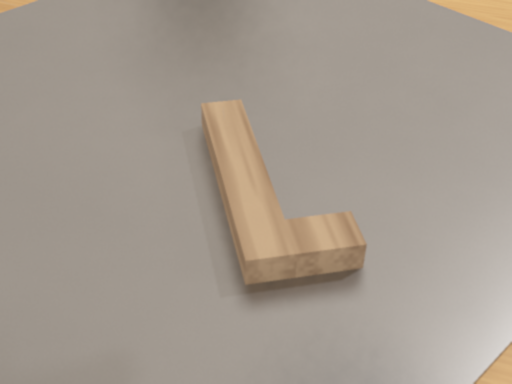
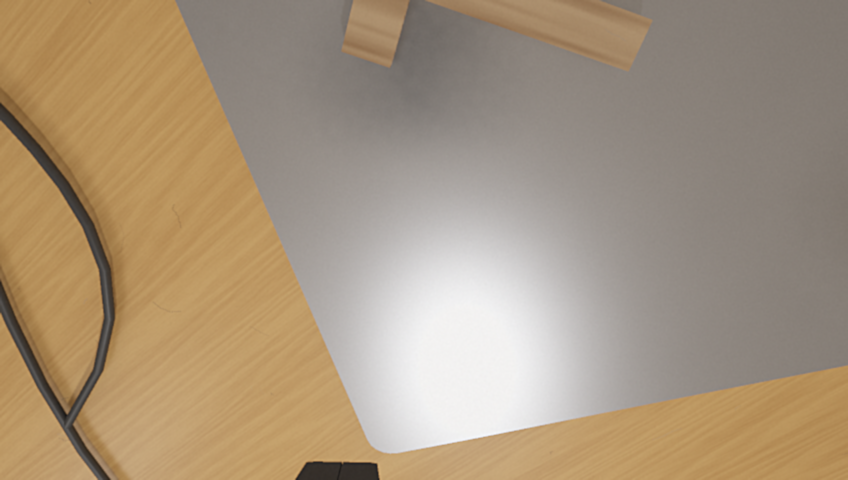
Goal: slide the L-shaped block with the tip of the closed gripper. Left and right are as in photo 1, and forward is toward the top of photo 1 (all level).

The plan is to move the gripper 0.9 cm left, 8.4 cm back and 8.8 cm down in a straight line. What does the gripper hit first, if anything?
Nothing
